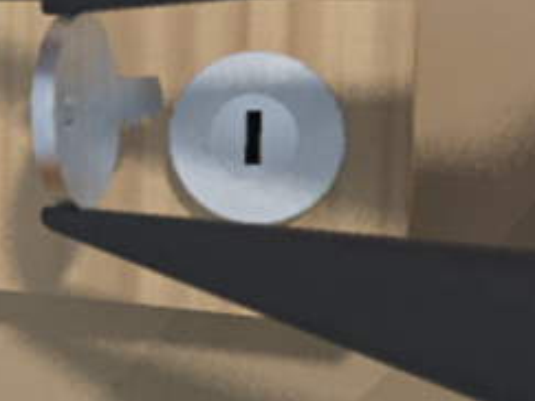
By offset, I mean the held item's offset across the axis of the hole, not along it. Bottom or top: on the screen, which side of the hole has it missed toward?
top

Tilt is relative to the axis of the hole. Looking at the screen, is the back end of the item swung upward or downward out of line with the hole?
downward

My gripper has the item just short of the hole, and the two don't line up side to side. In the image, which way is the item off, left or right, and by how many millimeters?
Left, 16 mm
